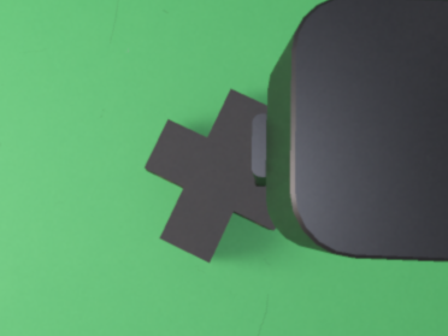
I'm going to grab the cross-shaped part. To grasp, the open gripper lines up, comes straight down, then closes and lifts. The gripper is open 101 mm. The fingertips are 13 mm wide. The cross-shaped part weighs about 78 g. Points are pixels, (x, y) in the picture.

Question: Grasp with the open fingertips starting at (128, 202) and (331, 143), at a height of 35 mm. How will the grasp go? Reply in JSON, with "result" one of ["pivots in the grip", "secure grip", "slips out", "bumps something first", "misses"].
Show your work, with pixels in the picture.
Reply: Way in: clear.
Between the pads: nothing. They close 9 mm short of it.
Answer: {"result": "misses"}
